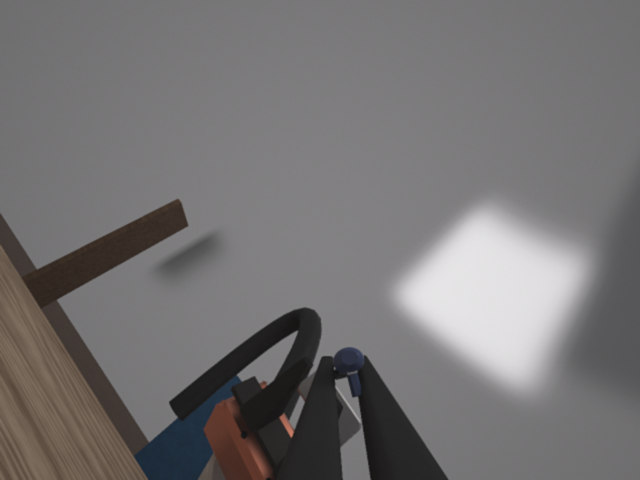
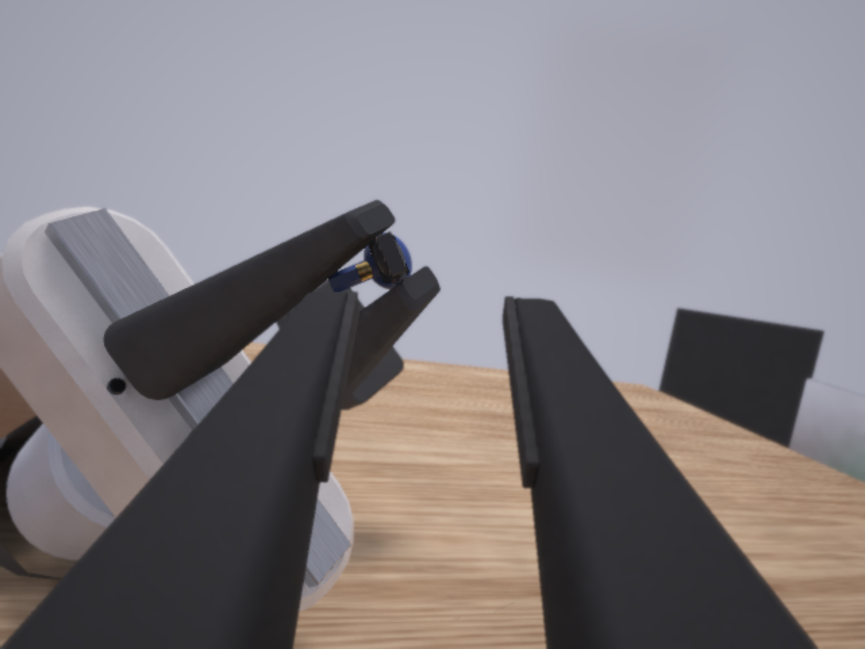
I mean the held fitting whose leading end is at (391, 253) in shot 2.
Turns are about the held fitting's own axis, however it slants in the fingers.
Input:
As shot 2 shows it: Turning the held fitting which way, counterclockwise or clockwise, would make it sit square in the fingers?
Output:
Counterclockwise
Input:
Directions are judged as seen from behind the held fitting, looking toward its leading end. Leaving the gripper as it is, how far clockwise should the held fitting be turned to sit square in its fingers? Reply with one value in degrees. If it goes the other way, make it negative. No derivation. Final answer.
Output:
12
